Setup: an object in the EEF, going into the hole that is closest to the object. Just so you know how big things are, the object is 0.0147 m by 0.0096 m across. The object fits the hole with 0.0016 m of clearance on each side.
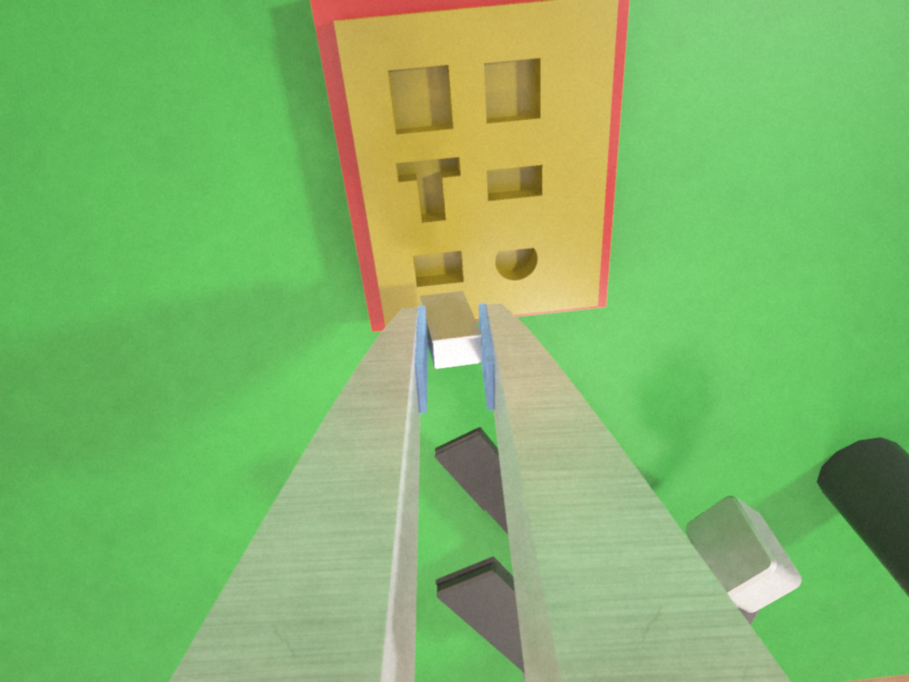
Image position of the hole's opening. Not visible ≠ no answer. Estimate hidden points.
(438, 269)
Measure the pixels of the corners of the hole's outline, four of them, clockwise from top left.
(412, 255), (461, 250), (464, 282), (416, 287)
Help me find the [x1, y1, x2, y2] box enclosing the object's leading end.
[419, 290, 463, 320]
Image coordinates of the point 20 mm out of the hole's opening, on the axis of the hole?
(441, 293)
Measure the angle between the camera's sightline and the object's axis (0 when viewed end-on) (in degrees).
28°
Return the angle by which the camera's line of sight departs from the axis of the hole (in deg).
25°
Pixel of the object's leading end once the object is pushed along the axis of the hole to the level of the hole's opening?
(438, 279)
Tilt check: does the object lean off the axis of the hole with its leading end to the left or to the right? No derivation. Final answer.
Left
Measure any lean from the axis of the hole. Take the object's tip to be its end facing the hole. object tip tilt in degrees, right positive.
-6
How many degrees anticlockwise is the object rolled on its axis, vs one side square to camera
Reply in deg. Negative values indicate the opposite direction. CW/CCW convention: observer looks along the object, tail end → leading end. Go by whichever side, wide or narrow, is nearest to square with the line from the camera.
-14
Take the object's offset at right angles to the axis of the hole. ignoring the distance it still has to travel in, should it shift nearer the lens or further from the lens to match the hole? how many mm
nearer the lens, 4 mm
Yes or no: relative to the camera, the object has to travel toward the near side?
Yes
